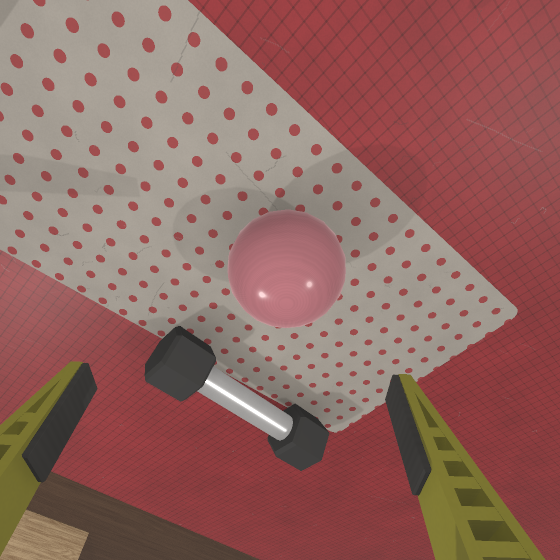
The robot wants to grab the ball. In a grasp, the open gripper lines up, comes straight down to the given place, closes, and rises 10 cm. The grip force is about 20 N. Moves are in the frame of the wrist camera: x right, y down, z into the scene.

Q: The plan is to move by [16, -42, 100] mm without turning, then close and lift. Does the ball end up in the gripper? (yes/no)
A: yes
